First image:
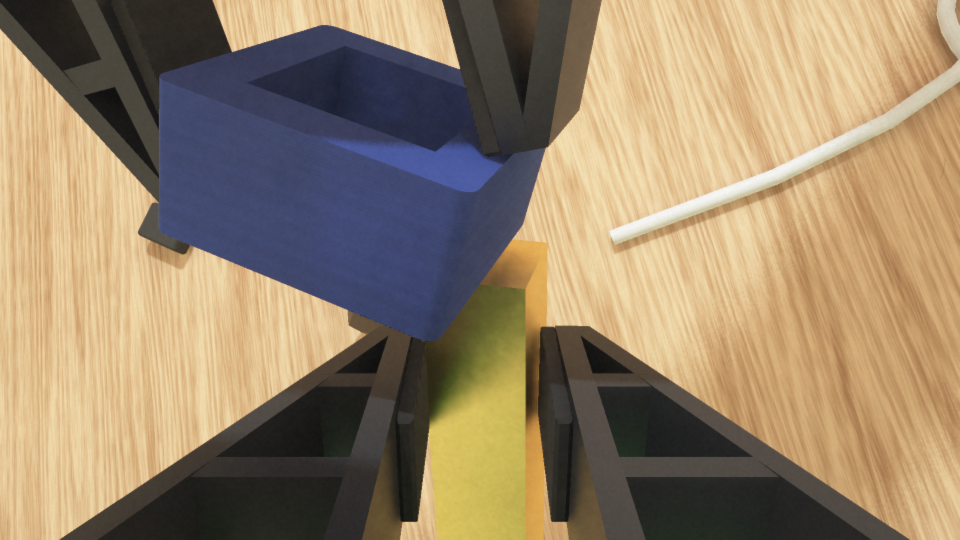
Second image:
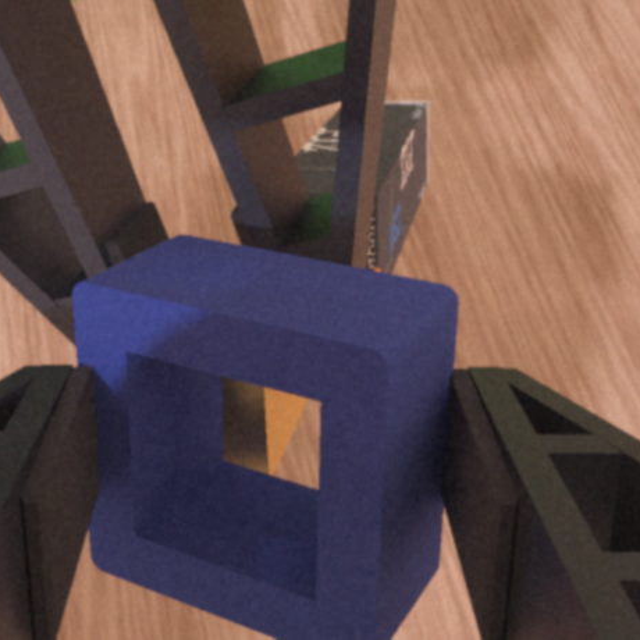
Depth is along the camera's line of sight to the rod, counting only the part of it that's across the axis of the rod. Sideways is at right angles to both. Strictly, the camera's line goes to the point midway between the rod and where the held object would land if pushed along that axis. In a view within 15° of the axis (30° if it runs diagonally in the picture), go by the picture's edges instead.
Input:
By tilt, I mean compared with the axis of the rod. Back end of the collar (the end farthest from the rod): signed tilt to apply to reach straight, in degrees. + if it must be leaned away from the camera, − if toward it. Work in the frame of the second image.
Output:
-7°

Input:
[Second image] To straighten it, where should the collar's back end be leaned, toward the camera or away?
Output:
It should be leaned toward the camera.

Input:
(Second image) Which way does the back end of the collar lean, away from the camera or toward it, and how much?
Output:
Away from the camera, 7 degrees.

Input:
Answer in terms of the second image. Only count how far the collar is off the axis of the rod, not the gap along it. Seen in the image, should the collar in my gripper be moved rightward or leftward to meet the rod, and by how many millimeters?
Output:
Leftward, 8.2 mm

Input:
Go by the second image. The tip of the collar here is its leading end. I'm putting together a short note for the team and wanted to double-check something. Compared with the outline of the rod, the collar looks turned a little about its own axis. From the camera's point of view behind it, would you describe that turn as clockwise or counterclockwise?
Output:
Clockwise

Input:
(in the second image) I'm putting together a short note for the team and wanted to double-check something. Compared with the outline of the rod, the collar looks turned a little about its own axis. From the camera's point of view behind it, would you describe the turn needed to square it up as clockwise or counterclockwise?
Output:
Counterclockwise

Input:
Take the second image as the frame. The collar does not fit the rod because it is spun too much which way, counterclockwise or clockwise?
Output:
clockwise

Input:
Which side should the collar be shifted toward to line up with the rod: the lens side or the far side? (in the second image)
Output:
the far side

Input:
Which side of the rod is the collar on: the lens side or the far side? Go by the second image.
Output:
the lens side

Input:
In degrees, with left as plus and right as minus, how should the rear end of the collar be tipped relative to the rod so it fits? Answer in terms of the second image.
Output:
-14°

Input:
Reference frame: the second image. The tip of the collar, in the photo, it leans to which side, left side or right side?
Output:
right
